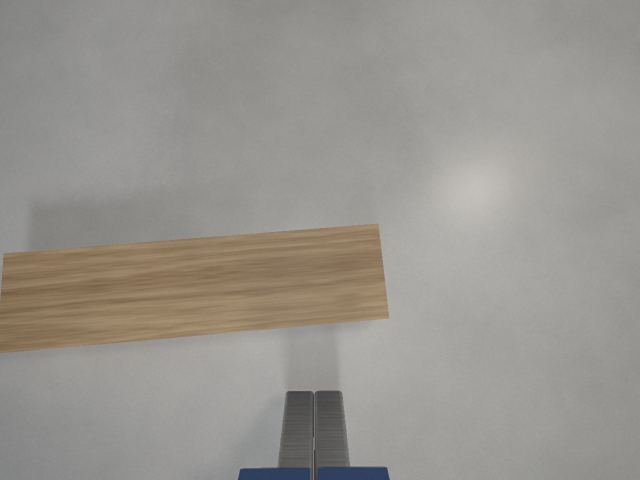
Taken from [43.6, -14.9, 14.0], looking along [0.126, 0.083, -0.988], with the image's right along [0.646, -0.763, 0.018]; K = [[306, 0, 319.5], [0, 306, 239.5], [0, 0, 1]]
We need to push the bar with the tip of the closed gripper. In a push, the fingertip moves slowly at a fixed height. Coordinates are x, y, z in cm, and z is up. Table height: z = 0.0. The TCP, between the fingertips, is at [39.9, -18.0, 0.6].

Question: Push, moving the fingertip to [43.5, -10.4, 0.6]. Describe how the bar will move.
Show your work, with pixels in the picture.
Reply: The push goes from [314, 405] to [235, 223].
In the picture, it goes mostly up.
The center of mass is at [201, 285].
The push's line passes right of the center of mass.
Pushing up, right of the center of mass, turns it counterclockwise.
Answer: It slides, and turns counterclockwise by about 35° (seen from above).
